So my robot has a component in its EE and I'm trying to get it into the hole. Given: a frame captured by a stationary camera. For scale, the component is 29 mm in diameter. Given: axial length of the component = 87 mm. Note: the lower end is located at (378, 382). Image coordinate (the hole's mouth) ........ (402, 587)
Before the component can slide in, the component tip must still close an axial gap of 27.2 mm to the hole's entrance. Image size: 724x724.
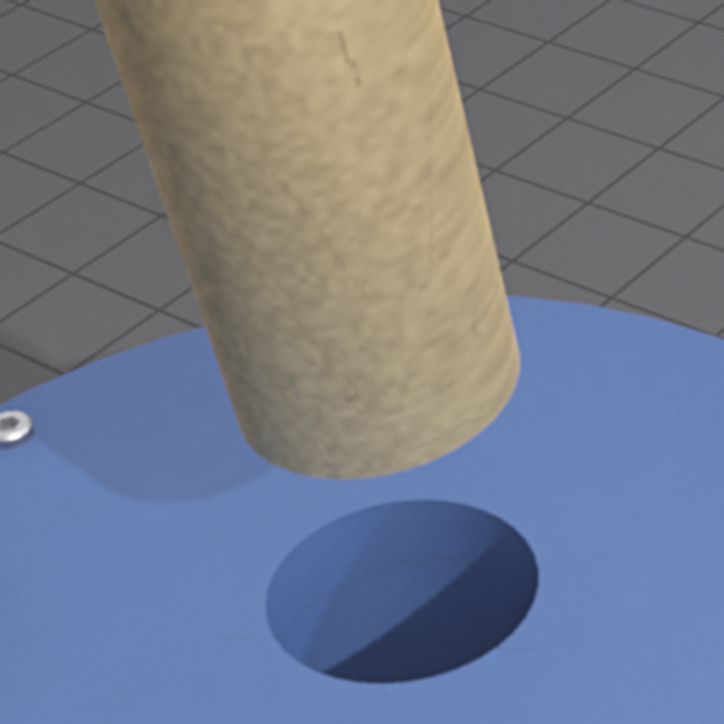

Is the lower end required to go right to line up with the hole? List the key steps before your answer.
Lower end at (378, 382), hole at (402, 587)
Gap along the axis ≈ 27.2 mm
Pushed straight in, it lands at (413, 583)
Its miss has a component of 11.2 px right
Scale that way ≈ 9.35 px/mm
Offset = 11.2 / 9.35 = 1.2 mm
Answer: no
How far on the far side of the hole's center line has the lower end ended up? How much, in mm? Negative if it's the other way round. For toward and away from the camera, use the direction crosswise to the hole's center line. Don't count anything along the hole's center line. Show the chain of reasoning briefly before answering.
Lower end at (378, 382), hole at (402, 587)
Gap along the axis ≈ 27.2 mm
Pushed straight in, it lands at (413, 583)
Its miss has a component of 1.8 px away from the camera
Scale that way ≈ 6.09 px/mm
Offset = 1.8 / 6.09 = 0.3 mm
Answer: +0.3
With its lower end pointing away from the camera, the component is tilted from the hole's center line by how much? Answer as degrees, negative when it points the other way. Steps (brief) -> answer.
If it were straight, the component would be seen about 54° from end-on
It's seen about 53° from end-on
Its back end leans 54 - 53 = 1° towards the camera, so its lower end points away from the camera
Answer: +1
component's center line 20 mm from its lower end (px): (332, 221)
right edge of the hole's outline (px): (537, 563)
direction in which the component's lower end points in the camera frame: [0.13, 0.75, 0.65]
